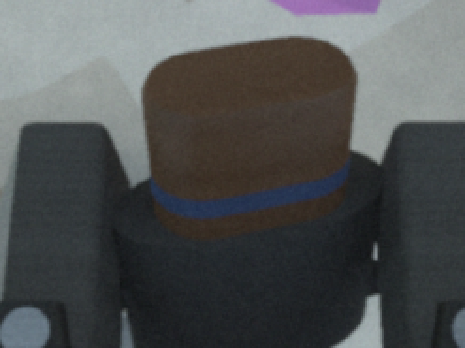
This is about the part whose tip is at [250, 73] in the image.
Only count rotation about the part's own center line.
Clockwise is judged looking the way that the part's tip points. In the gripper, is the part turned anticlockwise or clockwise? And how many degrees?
clockwise, 16°
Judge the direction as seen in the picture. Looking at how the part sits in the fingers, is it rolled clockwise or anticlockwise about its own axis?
anticlockwise
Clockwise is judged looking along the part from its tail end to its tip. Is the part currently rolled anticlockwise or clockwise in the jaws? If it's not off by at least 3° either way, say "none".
clockwise
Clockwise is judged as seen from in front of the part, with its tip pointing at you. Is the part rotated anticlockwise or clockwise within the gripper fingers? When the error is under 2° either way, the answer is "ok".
anticlockwise
